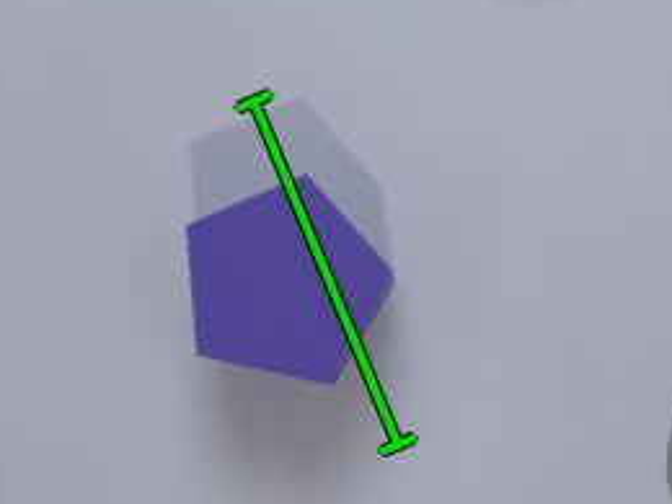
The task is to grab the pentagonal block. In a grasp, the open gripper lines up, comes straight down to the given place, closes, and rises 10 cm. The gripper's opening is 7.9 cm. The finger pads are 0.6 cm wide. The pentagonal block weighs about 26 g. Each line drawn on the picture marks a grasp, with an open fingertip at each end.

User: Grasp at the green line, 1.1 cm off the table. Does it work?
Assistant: Yes.
